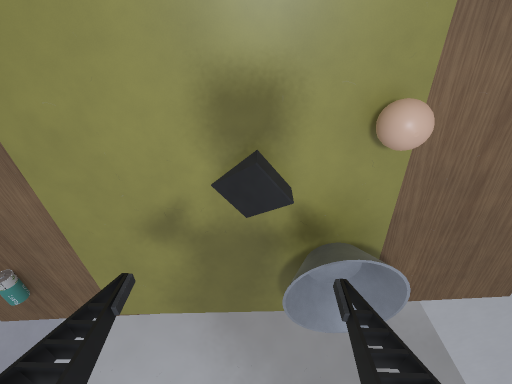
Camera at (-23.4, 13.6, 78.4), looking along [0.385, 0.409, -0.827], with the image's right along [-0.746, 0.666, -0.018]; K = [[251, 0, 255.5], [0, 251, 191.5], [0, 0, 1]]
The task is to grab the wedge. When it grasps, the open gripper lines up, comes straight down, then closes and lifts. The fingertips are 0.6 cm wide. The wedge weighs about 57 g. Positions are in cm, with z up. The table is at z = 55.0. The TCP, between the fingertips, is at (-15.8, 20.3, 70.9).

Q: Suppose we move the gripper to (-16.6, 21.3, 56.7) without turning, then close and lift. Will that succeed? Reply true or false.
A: false

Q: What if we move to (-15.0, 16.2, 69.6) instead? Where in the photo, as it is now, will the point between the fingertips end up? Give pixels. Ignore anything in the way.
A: (161, 220)

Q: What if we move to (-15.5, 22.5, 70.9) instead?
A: (259, 302)
